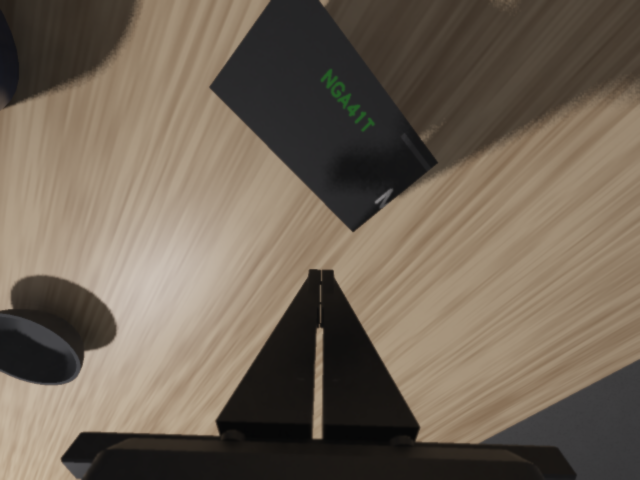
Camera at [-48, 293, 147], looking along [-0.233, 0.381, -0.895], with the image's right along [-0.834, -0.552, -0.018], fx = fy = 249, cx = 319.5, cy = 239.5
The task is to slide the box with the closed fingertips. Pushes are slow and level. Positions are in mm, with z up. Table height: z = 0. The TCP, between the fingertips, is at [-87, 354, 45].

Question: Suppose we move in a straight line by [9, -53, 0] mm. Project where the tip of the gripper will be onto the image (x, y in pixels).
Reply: [373, 179]

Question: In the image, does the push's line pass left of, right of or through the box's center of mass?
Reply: Right of it

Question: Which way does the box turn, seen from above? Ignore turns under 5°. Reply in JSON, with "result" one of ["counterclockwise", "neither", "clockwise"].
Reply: {"result": "counterclockwise"}

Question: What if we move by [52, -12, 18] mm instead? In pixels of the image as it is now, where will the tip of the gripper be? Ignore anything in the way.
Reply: [220, 219]

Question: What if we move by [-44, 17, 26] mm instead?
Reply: [377, 378]

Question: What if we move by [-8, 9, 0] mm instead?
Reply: [324, 296]

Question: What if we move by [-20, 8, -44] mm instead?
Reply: [339, 262]

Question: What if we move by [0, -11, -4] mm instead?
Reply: [332, 259]

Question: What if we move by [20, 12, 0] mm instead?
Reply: [273, 275]

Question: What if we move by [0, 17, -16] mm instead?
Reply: [305, 281]

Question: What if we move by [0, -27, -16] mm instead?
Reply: [350, 224]
